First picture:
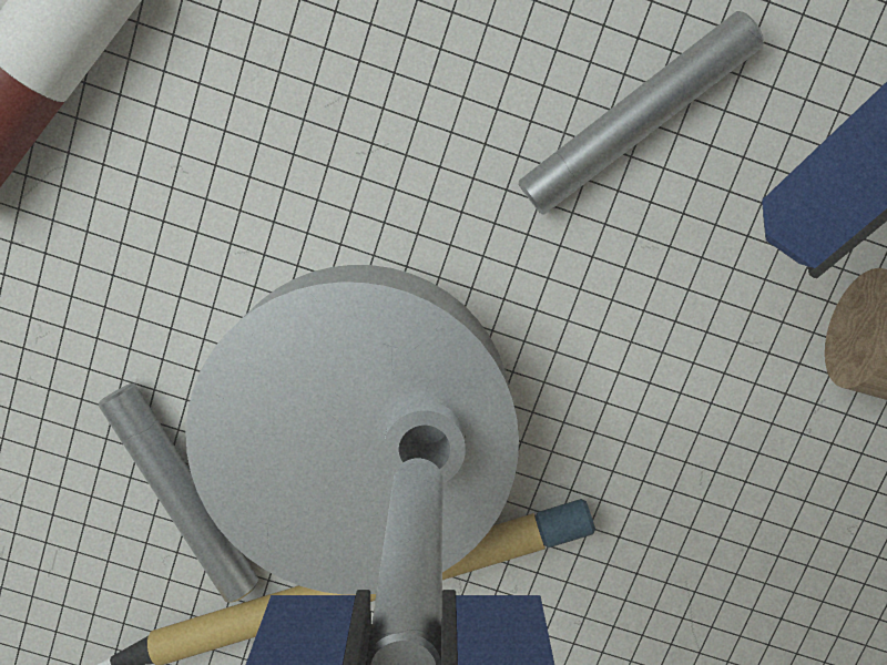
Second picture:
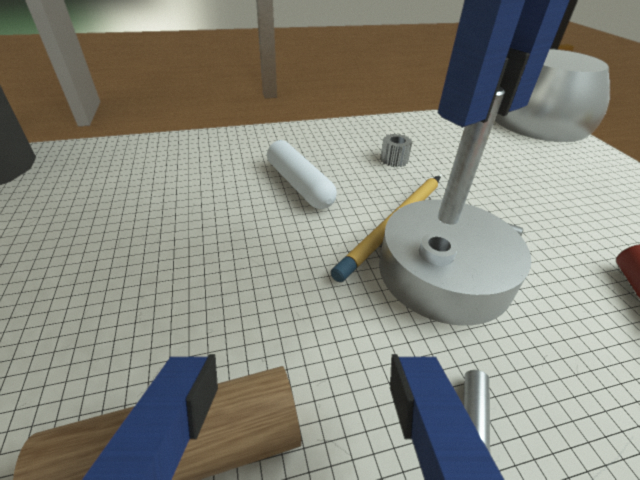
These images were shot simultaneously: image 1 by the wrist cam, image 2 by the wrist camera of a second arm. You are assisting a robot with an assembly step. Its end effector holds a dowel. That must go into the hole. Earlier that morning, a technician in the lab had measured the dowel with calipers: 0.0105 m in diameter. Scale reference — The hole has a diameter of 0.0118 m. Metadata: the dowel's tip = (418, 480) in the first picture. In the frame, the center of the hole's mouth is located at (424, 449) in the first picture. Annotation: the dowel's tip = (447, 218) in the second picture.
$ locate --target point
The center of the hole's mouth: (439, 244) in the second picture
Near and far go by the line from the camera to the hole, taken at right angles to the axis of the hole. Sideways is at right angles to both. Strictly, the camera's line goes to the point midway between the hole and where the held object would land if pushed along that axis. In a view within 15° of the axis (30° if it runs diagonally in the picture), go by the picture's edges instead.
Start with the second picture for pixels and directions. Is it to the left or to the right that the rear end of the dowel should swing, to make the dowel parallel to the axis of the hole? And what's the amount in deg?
0 degrees
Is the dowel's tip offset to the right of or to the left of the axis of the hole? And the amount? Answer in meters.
0.0000 m
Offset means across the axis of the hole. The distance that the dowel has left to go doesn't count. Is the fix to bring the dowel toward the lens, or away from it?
Toward the lens, 1.1 mm.
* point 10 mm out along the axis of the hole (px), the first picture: (423, 466)
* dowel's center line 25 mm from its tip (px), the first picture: (413, 535)
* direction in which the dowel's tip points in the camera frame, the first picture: [0.00, -0.23, 0.97]
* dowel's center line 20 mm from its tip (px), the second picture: (458, 185)
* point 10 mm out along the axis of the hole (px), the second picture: (444, 229)
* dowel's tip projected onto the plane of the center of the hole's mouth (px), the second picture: (440, 242)
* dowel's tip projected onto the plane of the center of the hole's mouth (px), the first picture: (420, 451)
